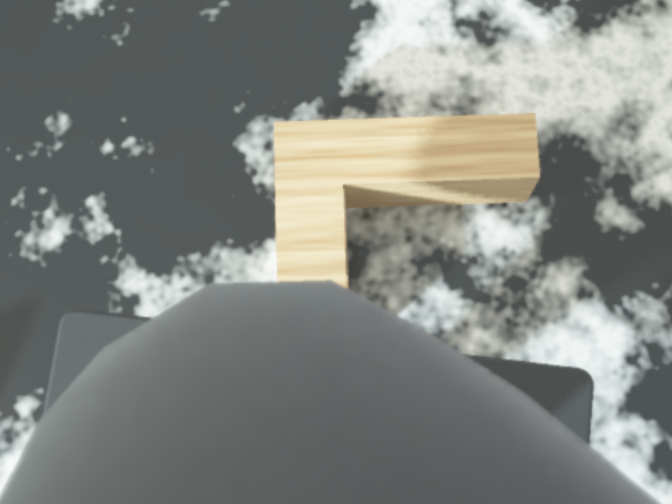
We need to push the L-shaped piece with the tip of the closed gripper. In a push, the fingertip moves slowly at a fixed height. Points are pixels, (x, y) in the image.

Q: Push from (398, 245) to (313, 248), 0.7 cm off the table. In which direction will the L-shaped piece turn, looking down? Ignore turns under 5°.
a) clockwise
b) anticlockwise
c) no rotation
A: a
